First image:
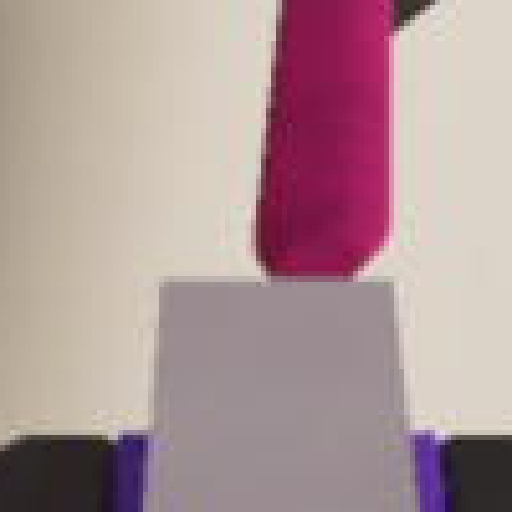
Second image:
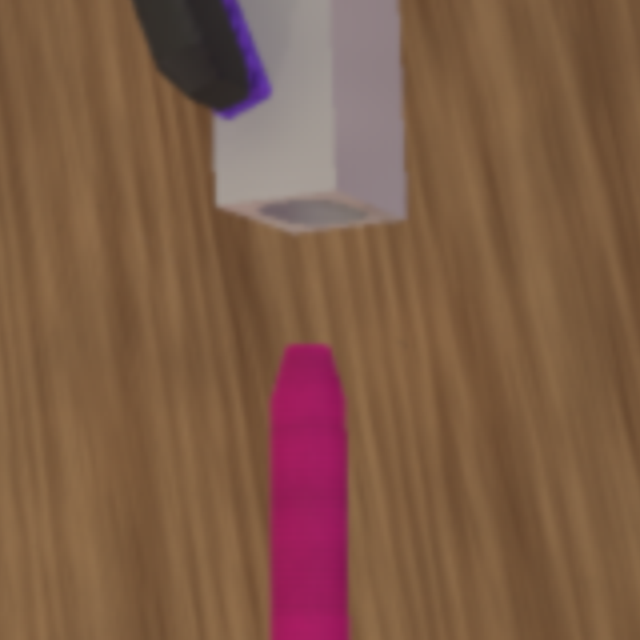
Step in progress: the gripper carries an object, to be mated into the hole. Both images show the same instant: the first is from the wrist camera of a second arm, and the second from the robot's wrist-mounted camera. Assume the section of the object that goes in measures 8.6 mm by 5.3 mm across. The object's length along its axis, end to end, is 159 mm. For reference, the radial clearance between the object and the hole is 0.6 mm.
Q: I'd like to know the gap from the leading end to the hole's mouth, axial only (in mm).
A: 10.3 mm

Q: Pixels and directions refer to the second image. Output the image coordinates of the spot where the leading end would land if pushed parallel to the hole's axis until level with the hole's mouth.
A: [303, 206]

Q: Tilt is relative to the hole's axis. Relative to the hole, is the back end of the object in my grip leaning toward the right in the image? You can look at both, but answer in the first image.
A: Yes

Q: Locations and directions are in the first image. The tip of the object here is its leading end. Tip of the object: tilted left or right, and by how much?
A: Left by 3°

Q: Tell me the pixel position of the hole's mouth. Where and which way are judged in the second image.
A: [313, 212]

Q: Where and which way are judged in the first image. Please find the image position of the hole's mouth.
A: [276, 361]

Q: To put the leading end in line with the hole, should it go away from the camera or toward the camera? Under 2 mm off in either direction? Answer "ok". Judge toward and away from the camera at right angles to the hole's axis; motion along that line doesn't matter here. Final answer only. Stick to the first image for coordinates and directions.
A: ok

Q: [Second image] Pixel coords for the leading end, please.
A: [307, 349]

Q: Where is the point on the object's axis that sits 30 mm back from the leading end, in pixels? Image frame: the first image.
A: [331, 61]

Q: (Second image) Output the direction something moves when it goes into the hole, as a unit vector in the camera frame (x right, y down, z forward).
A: [-0.03, -0.99, 0.14]

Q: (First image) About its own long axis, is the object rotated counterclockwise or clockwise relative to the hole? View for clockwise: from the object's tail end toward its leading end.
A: Clockwise

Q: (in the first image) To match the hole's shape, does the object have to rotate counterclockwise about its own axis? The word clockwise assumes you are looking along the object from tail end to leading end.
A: Yes

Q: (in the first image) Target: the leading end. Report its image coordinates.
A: [319, 264]

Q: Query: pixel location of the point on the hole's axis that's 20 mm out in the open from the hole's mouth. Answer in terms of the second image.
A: [322, 488]

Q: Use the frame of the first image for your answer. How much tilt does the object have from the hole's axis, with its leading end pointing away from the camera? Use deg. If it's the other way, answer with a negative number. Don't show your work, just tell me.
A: 0

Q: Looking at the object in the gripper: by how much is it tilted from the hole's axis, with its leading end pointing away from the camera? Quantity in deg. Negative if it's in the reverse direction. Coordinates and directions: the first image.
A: 0

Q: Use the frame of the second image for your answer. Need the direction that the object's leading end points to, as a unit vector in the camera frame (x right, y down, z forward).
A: [0.00, -0.98, 0.19]

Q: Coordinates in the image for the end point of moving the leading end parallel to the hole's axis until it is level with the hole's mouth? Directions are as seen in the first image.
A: [324, 354]

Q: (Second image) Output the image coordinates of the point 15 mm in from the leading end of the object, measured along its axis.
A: [309, 563]

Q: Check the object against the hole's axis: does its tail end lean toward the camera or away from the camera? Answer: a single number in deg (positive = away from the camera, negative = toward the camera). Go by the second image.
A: -3

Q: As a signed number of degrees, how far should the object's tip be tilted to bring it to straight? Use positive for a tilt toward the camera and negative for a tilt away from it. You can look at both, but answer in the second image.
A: +3°
